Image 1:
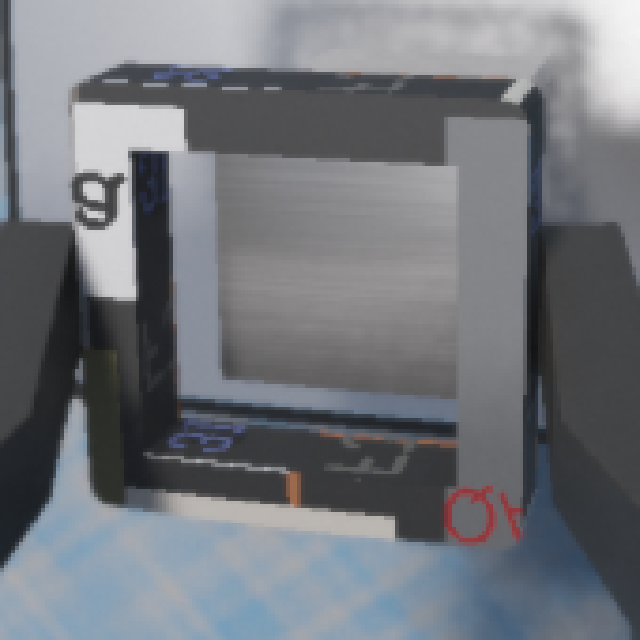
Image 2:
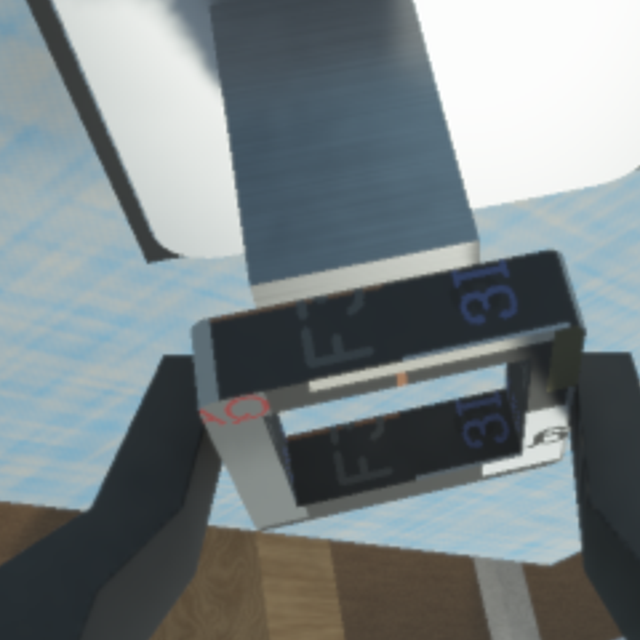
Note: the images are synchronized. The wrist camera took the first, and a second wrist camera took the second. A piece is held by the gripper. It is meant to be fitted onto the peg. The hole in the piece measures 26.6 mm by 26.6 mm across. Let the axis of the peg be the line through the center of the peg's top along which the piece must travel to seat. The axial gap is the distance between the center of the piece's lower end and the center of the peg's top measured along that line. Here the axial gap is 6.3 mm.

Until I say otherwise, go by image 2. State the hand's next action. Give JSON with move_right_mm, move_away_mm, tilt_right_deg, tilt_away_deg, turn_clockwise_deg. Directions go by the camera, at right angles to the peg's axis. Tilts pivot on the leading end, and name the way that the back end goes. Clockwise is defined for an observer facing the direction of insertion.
{"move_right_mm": -0.7, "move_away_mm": 0.4, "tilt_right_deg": 0, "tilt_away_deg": 0, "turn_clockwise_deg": 0}
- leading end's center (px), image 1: [321, 286]
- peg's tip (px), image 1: [348, 261]
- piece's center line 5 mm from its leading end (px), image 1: [305, 305]
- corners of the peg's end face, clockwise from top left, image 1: [213, 118], [487, 131], [485, 401], [221, 379]
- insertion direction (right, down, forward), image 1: [0.19, -0.13, 0.97]
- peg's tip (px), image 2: [374, 316]
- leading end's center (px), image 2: [390, 363]
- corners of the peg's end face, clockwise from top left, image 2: [249, 286], [480, 240], [478, 341], [280, 383]
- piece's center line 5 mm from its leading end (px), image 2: [399, 405]
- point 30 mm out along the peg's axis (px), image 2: [428, 578]
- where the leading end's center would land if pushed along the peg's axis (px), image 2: [380, 313]
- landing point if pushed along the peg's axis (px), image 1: [341, 265]
